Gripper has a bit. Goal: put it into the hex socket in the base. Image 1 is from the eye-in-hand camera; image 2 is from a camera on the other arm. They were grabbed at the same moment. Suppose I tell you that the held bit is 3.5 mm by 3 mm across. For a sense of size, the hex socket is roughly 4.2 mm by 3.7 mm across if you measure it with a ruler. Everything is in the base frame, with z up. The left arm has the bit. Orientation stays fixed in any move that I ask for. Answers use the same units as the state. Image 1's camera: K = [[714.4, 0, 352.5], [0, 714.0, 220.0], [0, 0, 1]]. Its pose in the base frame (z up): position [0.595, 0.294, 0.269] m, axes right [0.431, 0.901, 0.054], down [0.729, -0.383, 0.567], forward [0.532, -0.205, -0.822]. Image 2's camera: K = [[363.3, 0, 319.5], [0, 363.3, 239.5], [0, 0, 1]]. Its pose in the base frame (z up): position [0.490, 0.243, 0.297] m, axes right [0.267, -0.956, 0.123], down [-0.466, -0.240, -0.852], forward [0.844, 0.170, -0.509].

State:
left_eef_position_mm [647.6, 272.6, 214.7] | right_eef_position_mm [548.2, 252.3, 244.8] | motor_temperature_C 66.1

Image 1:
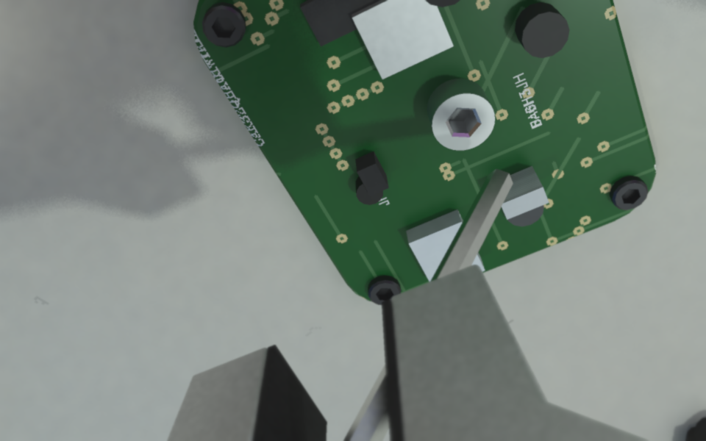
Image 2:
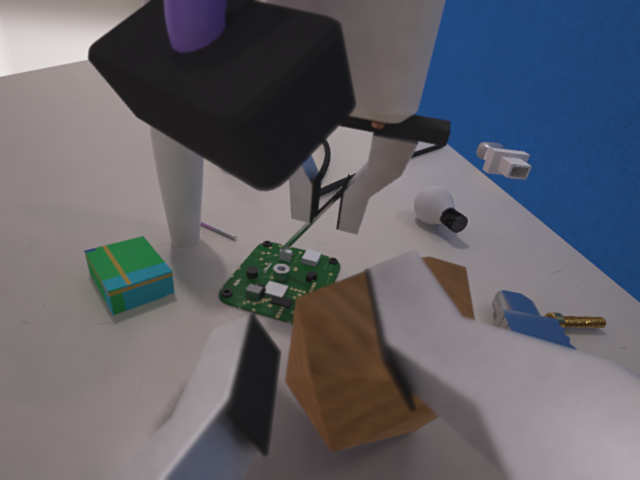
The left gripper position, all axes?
[647.6, 272.6, 214.7]
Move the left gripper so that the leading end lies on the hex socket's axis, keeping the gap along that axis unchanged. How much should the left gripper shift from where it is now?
[-5.2, -1.8, 0.0]
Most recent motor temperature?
66.1 C
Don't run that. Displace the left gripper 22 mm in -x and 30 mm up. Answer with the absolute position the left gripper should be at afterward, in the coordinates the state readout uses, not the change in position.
[625.6, 272.6, 244.7]
